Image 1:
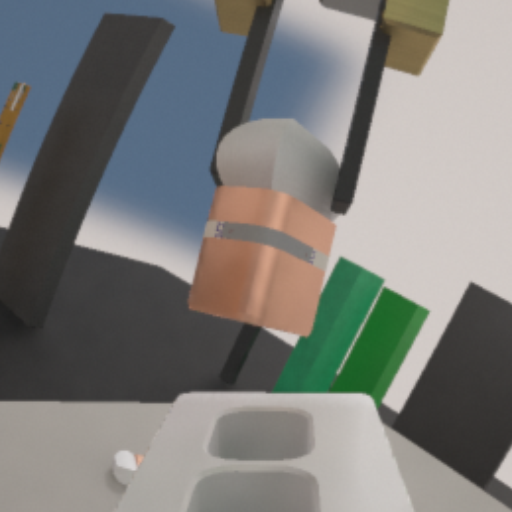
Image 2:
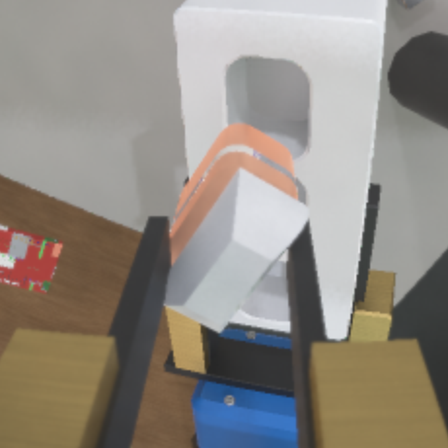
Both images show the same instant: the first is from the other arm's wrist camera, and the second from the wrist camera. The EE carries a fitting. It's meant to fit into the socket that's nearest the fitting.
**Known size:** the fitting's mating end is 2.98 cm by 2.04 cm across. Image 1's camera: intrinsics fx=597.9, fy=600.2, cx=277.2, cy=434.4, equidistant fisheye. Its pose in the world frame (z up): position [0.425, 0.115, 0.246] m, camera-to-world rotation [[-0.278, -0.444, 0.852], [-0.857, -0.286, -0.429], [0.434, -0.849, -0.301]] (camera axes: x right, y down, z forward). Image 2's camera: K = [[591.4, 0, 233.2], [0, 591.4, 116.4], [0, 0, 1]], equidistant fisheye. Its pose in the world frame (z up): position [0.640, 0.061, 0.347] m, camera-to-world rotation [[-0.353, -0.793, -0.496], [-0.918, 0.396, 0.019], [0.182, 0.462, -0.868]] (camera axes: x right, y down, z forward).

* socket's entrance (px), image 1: (260, 430)
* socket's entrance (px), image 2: (266, 112)
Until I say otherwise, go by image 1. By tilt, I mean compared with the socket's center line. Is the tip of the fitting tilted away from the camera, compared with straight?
No
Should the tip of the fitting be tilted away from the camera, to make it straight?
Yes
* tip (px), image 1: (250, 323)
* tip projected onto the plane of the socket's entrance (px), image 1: (252, 436)
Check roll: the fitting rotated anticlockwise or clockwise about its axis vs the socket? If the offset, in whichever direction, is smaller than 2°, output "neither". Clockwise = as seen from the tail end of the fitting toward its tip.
clockwise
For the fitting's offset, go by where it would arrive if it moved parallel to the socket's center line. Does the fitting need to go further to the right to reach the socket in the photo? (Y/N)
Y
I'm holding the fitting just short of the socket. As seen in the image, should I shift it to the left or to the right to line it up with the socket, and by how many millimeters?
To the right, 2.1 mm
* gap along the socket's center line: 27.8 mm
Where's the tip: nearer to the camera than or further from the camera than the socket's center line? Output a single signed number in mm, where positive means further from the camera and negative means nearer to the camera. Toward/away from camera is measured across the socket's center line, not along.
-3.6
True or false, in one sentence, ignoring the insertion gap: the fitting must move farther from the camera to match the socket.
True, it must move farther from the camera.
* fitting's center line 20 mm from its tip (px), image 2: (232, 217)
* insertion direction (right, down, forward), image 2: [0.26, -0.51, 0.82]
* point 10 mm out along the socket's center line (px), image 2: (258, 131)
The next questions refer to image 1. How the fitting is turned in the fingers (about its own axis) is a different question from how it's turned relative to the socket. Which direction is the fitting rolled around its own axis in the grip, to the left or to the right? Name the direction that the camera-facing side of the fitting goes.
left
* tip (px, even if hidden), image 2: (235, 179)
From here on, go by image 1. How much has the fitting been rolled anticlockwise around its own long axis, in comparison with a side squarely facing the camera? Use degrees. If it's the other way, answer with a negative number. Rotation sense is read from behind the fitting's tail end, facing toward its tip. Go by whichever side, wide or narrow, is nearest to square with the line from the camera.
-35
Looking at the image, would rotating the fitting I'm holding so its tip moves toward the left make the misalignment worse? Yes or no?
Yes
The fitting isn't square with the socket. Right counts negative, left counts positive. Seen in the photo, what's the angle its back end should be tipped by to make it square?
14°
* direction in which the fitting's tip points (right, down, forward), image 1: [-0.23, 0.96, 0.16]
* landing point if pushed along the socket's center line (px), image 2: (260, 123)
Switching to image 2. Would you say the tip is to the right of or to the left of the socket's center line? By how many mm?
0.4 mm left
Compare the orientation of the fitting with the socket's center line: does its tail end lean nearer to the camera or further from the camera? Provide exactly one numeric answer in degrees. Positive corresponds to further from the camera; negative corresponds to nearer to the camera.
-17
